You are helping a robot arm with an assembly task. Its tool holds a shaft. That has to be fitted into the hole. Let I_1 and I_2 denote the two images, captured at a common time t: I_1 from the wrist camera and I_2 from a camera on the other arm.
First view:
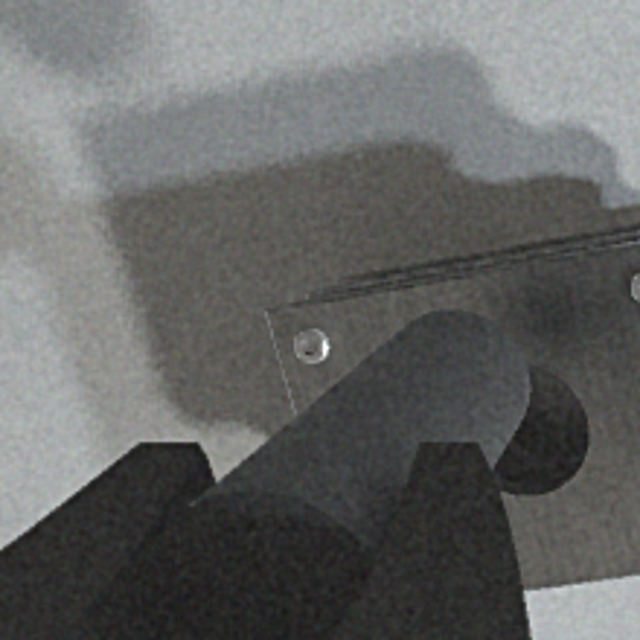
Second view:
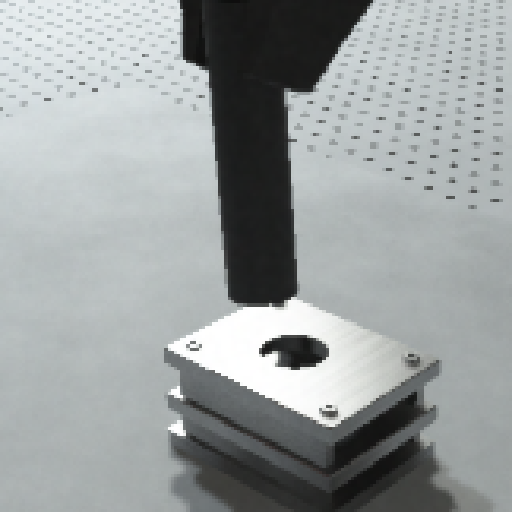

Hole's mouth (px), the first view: x=522, y=431
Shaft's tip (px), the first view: x=456, y=383
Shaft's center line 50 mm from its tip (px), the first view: x=343, y=514
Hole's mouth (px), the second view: x=294, y=351
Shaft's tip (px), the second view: x=262, y=292
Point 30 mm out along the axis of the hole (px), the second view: x=295, y=246
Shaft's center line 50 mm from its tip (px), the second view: x=247, y=91
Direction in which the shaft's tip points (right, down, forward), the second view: [0.06, 0.91, 0.41]
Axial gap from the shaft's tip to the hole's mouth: 21.3 mm
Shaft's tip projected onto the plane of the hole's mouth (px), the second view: x=263, y=367
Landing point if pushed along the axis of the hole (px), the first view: x=504, y=347
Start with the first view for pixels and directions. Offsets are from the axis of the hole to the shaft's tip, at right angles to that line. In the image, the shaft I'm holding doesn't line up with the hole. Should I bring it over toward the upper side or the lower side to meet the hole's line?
lower
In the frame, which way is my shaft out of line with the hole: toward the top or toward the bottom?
top
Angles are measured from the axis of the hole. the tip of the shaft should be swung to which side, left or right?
right
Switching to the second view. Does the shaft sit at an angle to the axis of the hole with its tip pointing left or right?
Right
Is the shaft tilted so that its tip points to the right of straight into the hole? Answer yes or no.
yes
